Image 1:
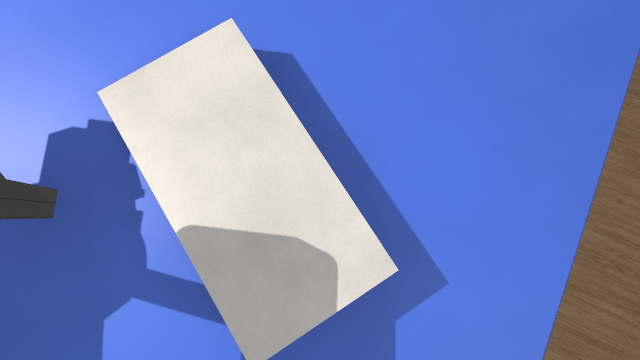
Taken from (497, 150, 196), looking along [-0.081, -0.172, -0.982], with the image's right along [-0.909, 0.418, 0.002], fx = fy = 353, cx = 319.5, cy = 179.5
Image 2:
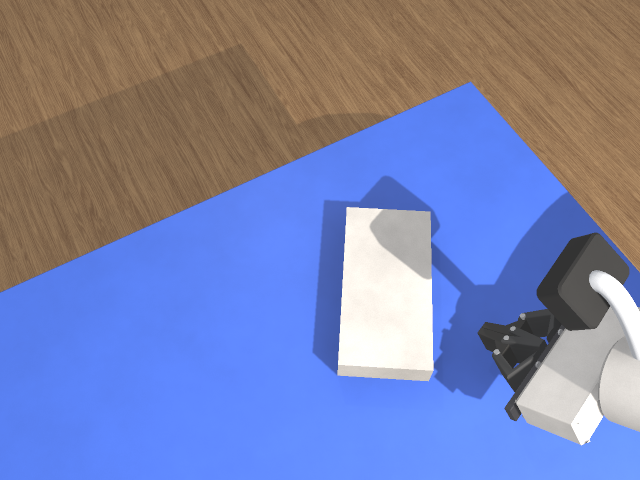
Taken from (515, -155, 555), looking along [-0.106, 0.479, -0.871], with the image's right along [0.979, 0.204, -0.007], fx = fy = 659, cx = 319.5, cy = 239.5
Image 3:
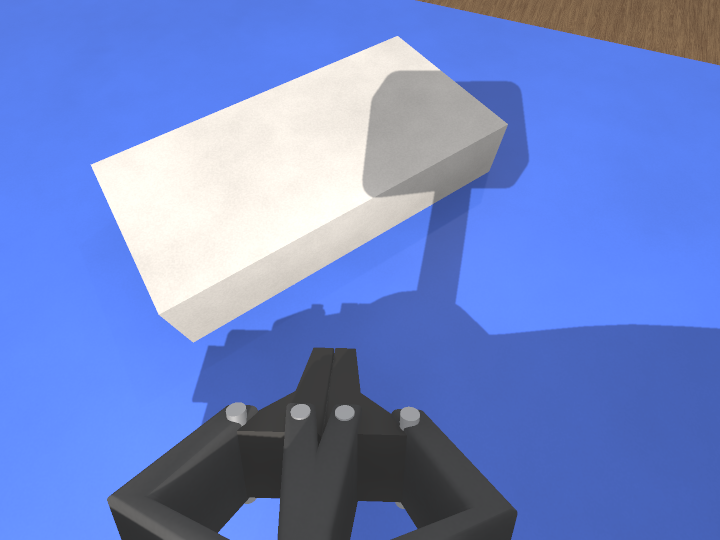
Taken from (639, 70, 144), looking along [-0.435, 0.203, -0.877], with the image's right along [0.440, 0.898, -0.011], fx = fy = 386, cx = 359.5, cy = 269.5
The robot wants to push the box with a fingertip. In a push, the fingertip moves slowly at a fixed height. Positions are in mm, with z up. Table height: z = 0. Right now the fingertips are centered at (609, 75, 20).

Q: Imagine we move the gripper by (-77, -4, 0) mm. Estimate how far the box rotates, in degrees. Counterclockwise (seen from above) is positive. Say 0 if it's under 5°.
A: -20
